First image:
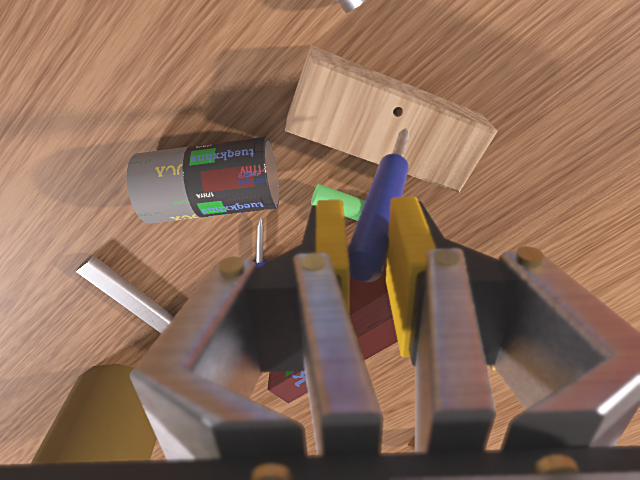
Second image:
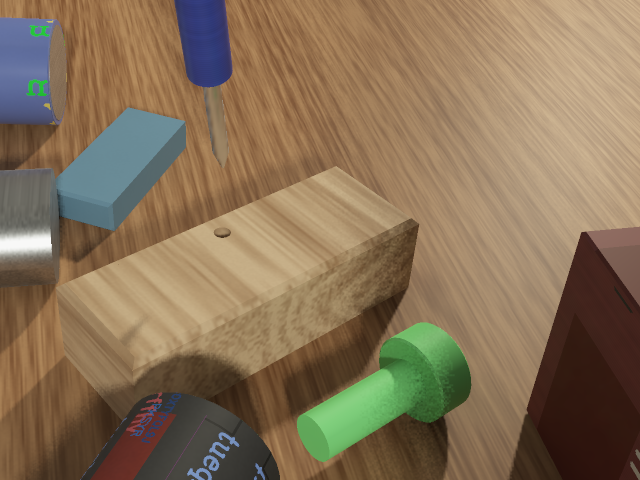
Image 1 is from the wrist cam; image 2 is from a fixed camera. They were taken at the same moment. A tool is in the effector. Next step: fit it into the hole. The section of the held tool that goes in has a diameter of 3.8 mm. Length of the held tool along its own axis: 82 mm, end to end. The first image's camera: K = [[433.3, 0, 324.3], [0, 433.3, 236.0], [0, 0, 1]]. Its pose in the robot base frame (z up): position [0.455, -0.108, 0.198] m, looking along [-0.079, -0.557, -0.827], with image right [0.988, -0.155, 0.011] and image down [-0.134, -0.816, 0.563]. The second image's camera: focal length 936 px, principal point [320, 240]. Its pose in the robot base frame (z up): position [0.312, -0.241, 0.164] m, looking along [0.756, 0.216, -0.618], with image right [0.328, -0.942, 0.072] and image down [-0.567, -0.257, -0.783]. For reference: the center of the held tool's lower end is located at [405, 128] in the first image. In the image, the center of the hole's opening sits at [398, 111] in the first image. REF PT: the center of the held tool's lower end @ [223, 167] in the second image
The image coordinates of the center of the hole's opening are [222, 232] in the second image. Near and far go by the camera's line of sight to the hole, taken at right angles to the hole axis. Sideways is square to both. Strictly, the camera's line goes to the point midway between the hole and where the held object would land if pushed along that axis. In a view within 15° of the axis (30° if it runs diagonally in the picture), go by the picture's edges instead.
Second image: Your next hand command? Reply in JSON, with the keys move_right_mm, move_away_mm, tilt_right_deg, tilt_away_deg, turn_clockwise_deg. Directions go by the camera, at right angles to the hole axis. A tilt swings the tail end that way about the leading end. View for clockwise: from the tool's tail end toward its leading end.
{"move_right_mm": 0.0, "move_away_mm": 0.1, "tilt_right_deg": 6, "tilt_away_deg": 16, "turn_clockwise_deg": 0}
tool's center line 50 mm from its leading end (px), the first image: [383, 199]
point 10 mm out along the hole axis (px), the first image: [401, 120]
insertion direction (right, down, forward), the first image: [-0.01, -0.56, 0.83]
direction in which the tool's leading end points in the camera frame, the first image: [0.27, -0.59, 0.76]
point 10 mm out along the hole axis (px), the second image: [222, 199]
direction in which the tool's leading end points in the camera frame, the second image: [0.01, 0.58, 0.81]
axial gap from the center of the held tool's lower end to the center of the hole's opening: 19.1 mm
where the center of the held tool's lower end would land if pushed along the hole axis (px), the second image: [222, 232]
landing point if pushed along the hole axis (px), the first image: [398, 111]
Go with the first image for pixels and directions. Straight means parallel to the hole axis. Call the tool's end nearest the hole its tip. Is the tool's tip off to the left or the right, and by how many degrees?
The right, 16°
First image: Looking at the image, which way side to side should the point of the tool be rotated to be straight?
Left
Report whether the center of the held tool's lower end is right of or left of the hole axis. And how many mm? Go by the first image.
left, 0.1 mm
